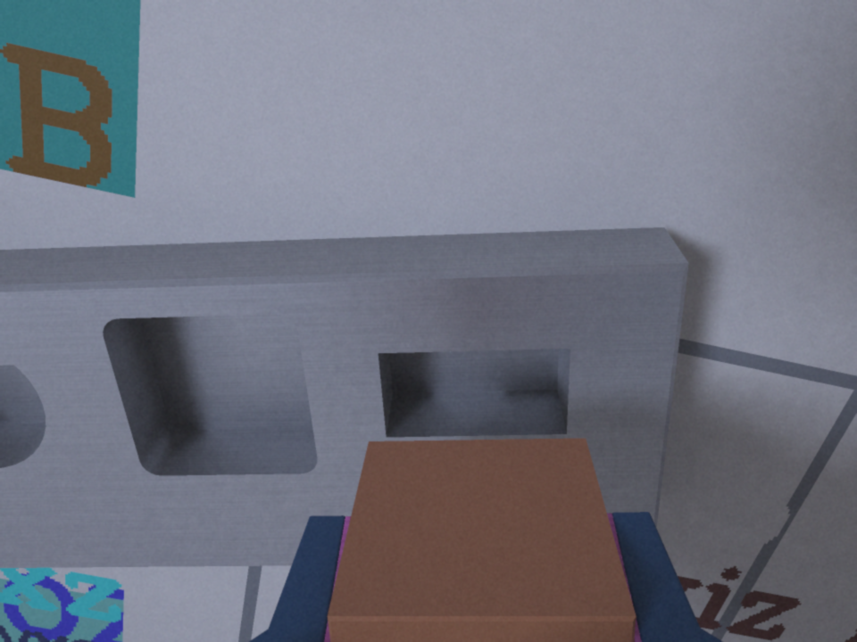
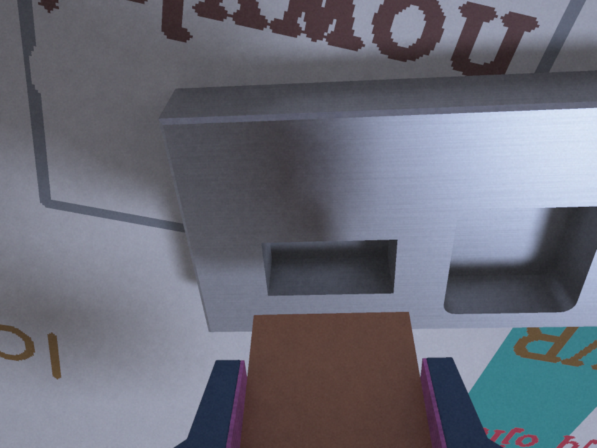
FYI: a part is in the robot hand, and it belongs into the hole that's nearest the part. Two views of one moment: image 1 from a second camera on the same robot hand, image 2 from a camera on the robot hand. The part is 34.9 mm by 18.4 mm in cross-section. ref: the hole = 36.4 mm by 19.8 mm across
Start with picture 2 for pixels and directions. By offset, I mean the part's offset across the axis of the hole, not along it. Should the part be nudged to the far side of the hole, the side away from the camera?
Yes
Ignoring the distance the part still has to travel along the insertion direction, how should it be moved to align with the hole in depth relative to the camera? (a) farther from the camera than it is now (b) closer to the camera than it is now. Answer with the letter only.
a
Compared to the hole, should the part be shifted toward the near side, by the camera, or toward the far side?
Toward the far side, 1 mm.
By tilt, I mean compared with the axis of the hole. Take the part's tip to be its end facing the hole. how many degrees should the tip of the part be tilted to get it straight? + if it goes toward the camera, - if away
-6°
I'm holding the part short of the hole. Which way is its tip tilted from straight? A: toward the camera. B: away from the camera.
A
